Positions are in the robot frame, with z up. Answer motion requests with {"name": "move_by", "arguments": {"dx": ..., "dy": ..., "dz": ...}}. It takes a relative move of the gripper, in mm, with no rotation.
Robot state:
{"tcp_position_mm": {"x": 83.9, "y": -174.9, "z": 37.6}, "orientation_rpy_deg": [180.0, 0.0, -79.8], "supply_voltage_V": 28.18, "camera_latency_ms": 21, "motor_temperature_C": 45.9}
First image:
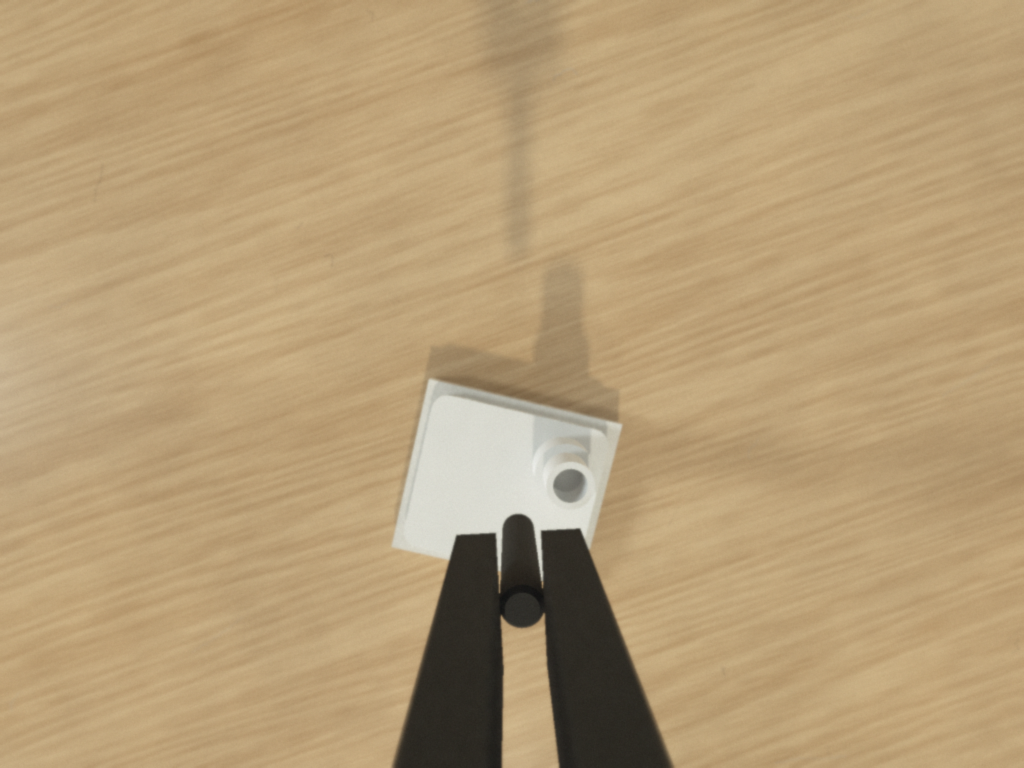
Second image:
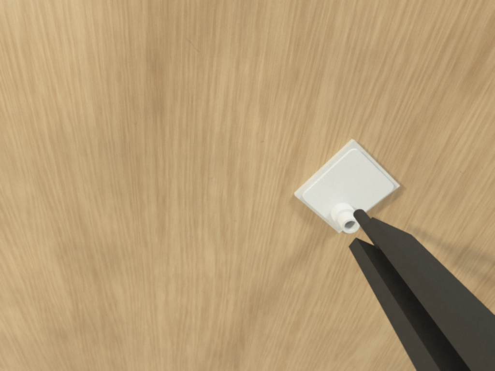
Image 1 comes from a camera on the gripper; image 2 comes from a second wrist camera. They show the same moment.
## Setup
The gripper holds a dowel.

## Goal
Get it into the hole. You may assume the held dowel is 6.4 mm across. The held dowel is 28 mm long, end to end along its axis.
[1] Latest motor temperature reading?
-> 45.9 C

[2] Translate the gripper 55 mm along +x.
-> {"name": "move_by", "arguments": {"dx": 55.0, "dy": 0.0, "dz": 0.0}}
